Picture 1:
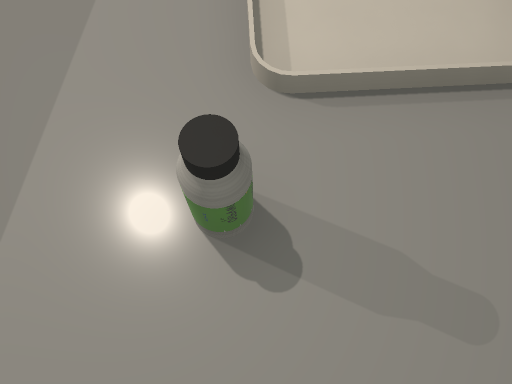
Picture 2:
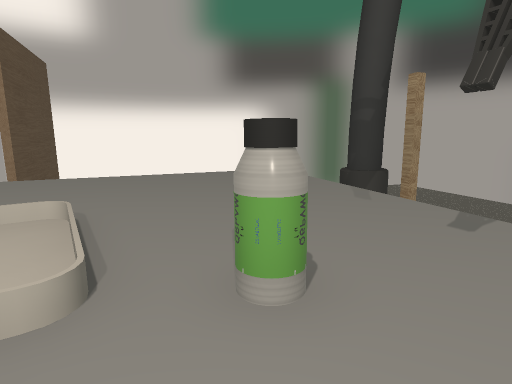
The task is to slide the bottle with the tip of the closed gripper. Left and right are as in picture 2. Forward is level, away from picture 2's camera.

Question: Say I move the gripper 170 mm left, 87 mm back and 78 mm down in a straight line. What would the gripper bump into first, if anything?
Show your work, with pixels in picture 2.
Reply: Path of the gripper's tip: [476, 88] to [188, 255]
Height above the table: 114 mm to 36 mm
After 133 mm, a finger hits the bottle at [306, 173].
Answer: The bottle
